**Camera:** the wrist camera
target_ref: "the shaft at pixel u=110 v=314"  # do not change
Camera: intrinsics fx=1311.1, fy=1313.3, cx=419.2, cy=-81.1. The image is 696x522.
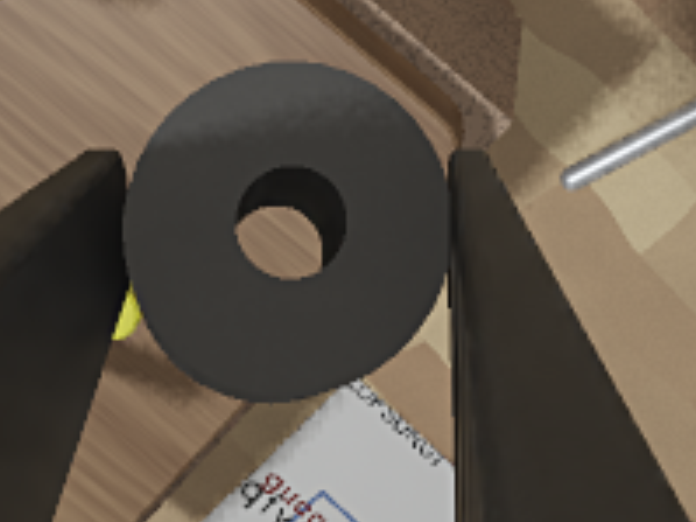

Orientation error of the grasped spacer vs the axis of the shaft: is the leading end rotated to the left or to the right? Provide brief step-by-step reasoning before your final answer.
Leading end at (275, 253)
20 mm back along its center line: (290, 222)
If it were straight, that would be at (225, 351)
The difference has a component of 59.1 px to the right
At about 11.82 px/mm, that's 59.1 / 11.82 = 5.0 mm
Its tail end leans asin(5.0 / 20) = 14° that way, so its leading end points to the left
So: left

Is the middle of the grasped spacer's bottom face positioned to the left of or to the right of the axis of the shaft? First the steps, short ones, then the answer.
Leading end at (275, 253), shaft at (110, 314)
Gap along the axis ≈ 11.4 mm
Pushed straight on, it lands at (297, 210)
Its miss has a component of 190.4 px to the right
Scale that way ≈ 9.08 px/mm
Offset = 190.4 / 9.08 = 21.0 mm
So: right

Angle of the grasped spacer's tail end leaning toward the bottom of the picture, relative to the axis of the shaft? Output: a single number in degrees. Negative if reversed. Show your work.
Leading end at (275, 253)
20 mm back along its center line: (290, 222)
If it were straight, that would be at (225, 351)
The difference has a component of 113.7 px toward the top of the picture
At about 11.37 px/mm, that's 113.7 / 11.37 = 10.0 mm
Its tail end leans asin(10.0 / 20) = 30° that way, so its leading end points toward the bottom of the picture
So: -30

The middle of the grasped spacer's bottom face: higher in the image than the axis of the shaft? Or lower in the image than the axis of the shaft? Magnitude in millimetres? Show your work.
Leading end at (275, 253), shaft at (110, 314)
Gap along the axis ≈ 11.4 mm
Pushed straight on, it lands at (297, 210)
Its miss has a component of 111.9 px toward the top of the picture
Scale that way ≈ 8.81 px/mm
Offset = 111.9 / 8.81 = 12.7 mm
So: 12.7 mm higher
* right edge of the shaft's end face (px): (138, 315)
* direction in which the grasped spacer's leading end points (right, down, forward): [-0.17, 0.36, 0.92]
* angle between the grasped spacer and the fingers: 35°
